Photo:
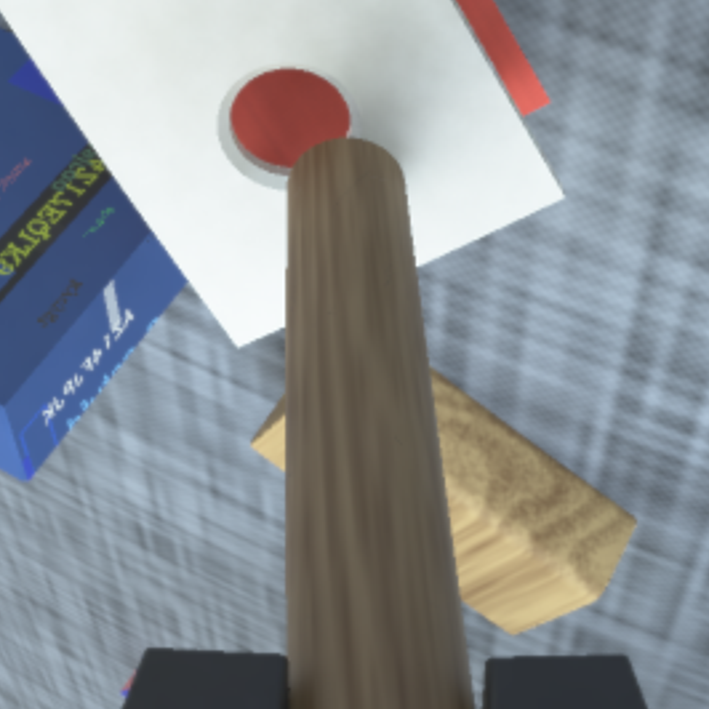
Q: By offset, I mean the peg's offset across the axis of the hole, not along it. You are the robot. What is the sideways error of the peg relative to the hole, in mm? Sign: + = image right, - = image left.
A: +6.0 mm

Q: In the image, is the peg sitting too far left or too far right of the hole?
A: Right

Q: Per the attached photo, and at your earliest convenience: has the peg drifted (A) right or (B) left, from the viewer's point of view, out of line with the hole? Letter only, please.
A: A

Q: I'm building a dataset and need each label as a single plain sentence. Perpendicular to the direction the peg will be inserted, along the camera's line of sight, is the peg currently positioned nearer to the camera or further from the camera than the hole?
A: It is positioned further from the camera.

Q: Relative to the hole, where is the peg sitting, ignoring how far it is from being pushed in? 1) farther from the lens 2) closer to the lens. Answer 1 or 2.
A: 1

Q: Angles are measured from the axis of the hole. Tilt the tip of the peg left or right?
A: Right

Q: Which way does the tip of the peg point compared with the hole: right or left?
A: Left

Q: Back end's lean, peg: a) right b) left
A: a
